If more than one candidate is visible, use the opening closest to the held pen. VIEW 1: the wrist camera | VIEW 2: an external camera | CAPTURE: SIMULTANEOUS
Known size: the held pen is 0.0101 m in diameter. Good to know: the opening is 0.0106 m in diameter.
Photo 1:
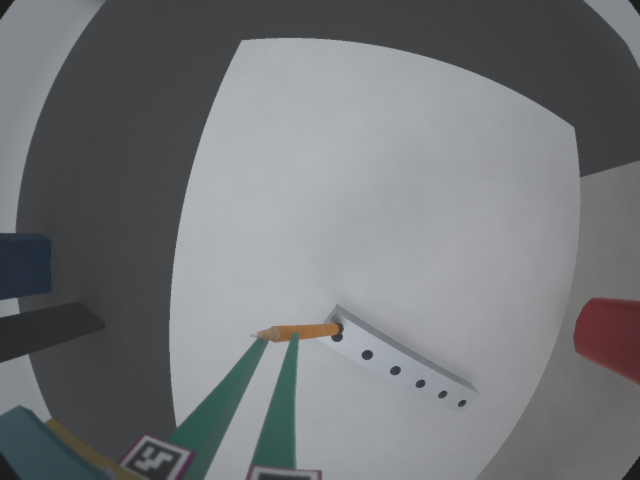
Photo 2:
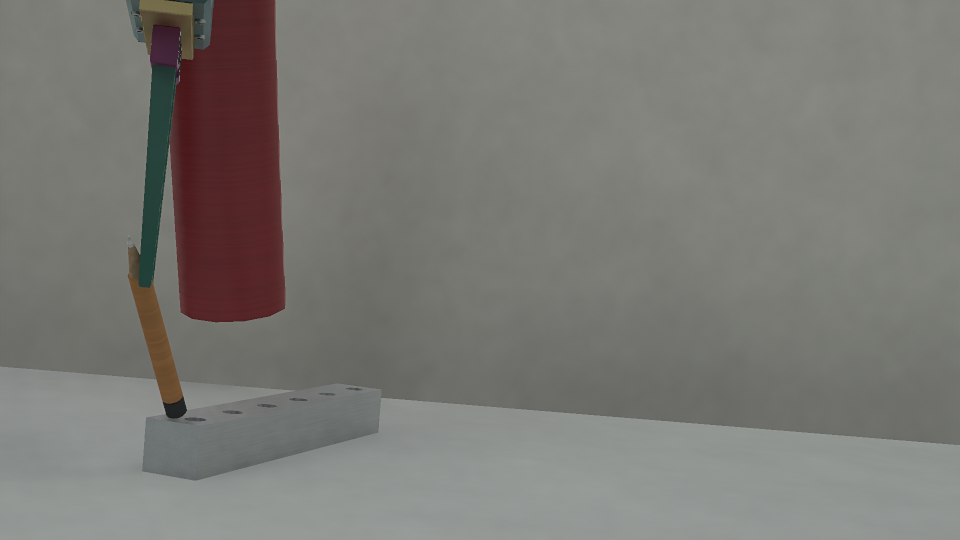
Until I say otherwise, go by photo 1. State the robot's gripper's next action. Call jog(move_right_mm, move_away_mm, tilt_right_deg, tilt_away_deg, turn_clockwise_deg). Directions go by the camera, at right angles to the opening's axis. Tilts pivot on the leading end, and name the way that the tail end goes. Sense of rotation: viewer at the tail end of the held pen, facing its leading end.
jog(-1.1, 9.0, 27, 15, 0)
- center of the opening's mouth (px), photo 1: x=337, y=336
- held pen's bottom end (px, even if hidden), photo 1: x=339, y=328
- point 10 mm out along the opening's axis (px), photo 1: x=336, y=341
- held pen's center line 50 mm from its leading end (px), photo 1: x=304, y=332
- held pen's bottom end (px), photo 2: x=176, y=413
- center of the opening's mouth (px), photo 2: x=195, y=419
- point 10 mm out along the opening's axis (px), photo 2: x=196, y=398
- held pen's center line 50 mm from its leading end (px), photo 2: x=153, y=328
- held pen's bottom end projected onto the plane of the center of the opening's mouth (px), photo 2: x=176, y=417
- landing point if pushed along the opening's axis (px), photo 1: x=339, y=327

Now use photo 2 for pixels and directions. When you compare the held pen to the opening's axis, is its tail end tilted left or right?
left

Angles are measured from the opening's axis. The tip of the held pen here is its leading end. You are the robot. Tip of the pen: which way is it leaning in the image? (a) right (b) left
a

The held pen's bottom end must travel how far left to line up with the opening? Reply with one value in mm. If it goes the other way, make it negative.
-8.9
